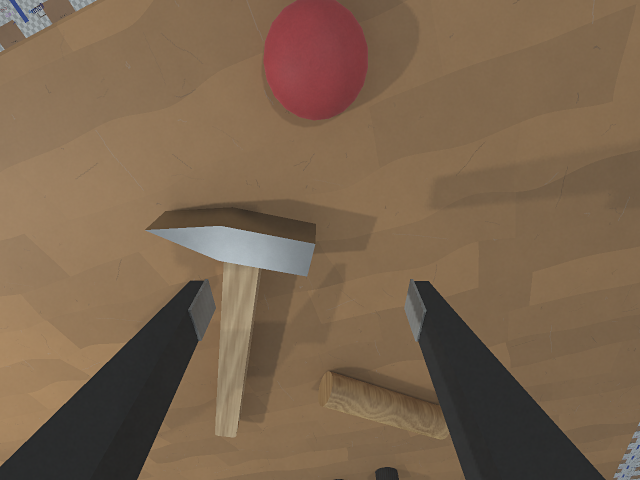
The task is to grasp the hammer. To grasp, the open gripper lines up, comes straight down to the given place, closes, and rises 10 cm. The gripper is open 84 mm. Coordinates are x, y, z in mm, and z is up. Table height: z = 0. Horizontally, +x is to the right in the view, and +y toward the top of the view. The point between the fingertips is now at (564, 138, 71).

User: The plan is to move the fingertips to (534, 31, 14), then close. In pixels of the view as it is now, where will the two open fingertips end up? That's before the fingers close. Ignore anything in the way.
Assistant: (225, 345) and (330, 345)

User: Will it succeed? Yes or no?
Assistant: No
